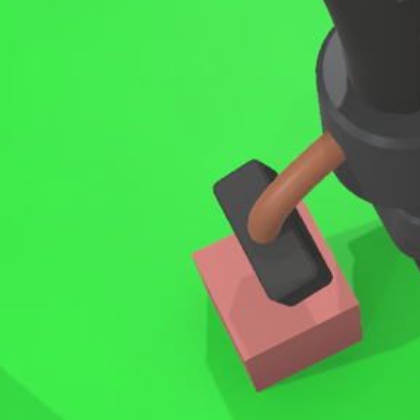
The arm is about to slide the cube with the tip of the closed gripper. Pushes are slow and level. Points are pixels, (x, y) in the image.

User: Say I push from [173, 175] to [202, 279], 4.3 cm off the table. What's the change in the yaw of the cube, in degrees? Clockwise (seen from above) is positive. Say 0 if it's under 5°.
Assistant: -18

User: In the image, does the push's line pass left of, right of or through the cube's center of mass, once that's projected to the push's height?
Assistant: Left of it

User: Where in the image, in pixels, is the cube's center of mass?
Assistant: [279, 298]

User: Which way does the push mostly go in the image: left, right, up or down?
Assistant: down
